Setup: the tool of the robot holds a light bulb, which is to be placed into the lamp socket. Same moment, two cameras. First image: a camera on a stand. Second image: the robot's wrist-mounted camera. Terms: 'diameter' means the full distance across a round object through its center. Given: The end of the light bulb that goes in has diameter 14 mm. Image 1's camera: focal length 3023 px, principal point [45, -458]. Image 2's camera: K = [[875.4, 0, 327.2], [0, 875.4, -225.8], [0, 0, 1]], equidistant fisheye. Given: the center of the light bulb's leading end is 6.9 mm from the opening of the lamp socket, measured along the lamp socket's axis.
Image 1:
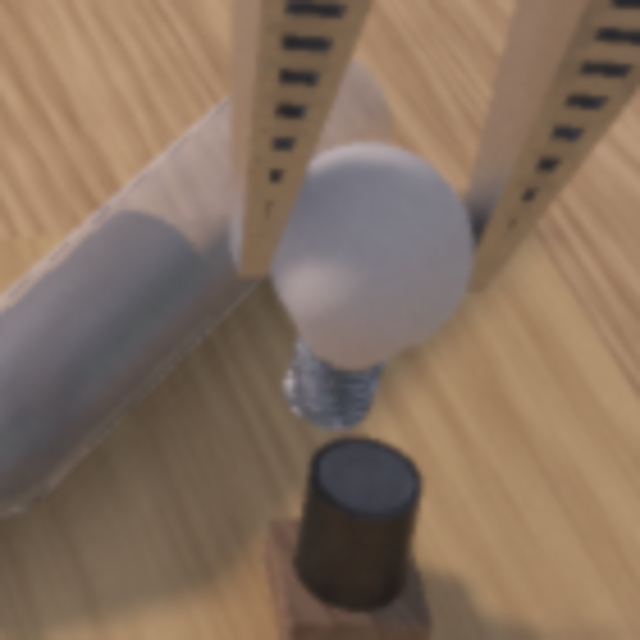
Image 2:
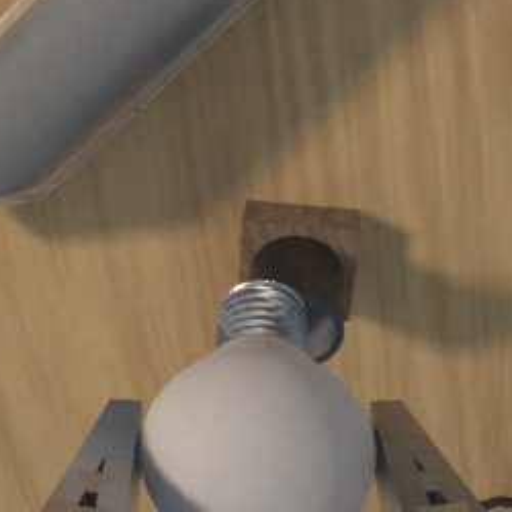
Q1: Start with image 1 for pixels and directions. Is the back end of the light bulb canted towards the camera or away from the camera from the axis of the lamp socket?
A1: Towards
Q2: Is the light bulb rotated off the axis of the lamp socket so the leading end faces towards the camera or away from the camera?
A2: Away
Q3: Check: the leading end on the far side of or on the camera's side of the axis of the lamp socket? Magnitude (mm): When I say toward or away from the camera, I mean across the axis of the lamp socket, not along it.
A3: Far side, 8 mm
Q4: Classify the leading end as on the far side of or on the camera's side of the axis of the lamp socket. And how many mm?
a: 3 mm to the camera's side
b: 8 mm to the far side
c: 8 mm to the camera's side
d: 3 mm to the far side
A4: b
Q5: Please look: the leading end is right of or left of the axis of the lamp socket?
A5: Left
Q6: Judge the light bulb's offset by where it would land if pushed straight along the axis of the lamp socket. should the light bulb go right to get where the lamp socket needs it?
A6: yes
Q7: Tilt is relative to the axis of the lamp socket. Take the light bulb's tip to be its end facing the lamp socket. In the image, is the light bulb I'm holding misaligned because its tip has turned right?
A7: No
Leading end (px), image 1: [327, 399]
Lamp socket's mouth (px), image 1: [366, 477]
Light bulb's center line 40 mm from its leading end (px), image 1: [381, 208]
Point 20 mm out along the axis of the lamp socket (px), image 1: [383, 376]
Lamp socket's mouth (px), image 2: [292, 331]
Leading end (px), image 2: [262, 308]
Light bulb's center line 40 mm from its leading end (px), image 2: [256, 500]
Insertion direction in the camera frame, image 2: [0.01, -0.02, 1.00]
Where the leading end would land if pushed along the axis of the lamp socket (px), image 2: [265, 285]
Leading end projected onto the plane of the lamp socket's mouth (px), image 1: [322, 432]
